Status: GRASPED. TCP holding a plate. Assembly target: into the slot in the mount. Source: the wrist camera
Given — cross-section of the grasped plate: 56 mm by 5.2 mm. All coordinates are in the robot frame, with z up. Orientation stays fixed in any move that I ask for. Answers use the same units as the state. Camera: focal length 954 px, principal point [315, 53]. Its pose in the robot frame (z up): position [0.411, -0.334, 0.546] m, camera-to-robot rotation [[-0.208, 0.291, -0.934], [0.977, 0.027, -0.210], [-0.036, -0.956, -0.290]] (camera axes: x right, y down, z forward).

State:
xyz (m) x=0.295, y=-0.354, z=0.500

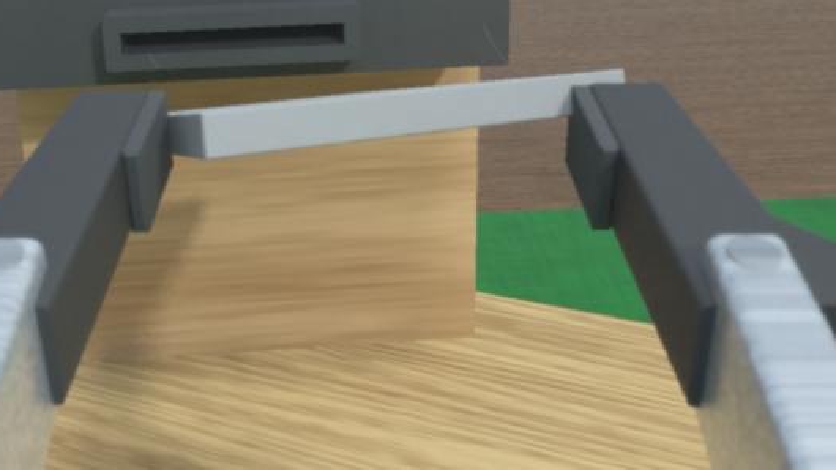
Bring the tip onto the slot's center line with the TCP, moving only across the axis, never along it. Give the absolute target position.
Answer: x=0.295, y=-0.355, z=0.508

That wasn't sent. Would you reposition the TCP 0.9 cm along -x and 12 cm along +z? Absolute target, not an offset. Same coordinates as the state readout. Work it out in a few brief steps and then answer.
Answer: Now at x=0.295, y=-0.354, z=0.500
Move by x=-0.009, y=0.000, z=0.120
x: 0.295 - 0.009 = 0.286
y: -0.354 + 0.000 = -0.354
z: 0.500 + 0.120 = 0.620
Answer: x=0.286, y=-0.354, z=0.620
